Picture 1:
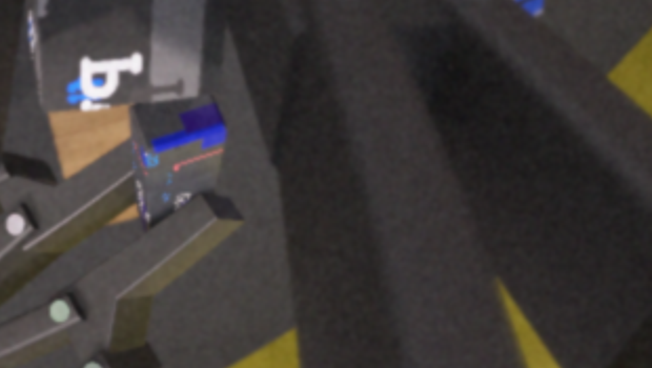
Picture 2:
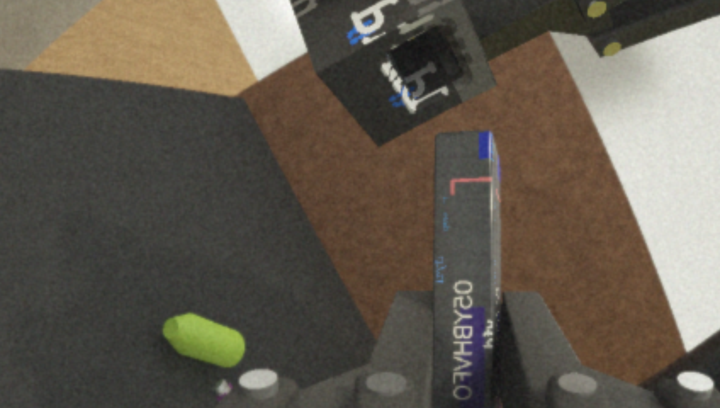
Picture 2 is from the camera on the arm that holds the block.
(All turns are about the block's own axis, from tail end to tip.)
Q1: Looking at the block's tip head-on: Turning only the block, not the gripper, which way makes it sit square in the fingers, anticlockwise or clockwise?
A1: Anticlockwise

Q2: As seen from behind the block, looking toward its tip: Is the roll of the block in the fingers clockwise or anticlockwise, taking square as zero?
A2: Anticlockwise
